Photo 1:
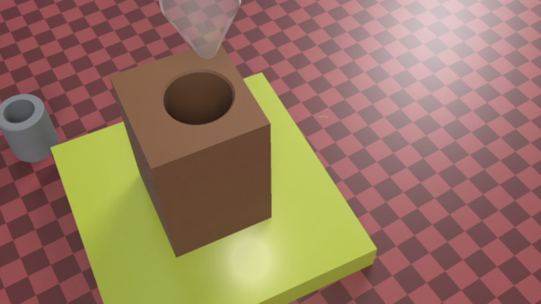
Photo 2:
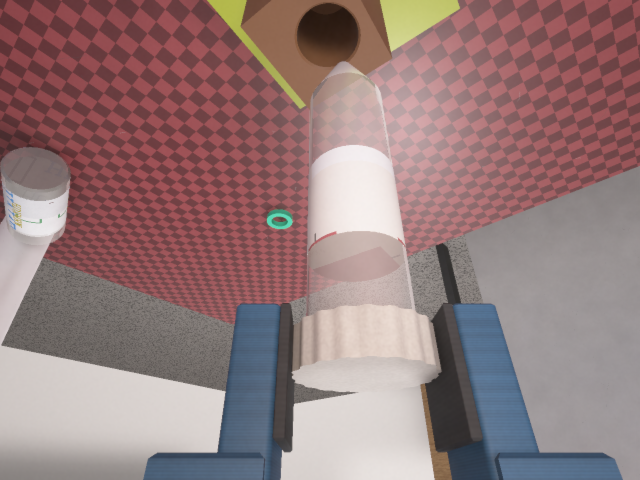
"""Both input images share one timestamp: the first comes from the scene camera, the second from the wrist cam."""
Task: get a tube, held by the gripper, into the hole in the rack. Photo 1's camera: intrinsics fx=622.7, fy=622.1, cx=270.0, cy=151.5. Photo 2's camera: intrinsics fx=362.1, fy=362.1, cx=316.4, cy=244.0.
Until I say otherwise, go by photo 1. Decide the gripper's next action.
Shift the tube 0.0058 m left and 0.0019 m away from the camera. Then guide it straight in.

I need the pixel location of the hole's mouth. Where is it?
[198, 96]

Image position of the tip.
[207, 52]

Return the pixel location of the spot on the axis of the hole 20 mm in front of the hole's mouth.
[192, 61]

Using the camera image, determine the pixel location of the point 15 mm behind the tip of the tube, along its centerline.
[203, 21]

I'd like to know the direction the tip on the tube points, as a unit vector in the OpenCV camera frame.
[0.01, 0.58, 0.81]

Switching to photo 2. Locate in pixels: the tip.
[343, 69]

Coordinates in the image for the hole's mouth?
[327, 38]

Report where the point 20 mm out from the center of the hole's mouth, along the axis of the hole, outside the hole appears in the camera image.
[328, 62]

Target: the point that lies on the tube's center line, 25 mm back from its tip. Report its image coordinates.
[345, 107]

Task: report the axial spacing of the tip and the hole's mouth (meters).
0.0254 m

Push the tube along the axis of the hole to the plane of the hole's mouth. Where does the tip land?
[341, 38]

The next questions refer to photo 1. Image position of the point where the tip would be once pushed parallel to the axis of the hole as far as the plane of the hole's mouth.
[212, 97]

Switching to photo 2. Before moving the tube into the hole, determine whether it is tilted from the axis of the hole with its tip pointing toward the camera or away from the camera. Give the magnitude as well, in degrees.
toward, 0.8°
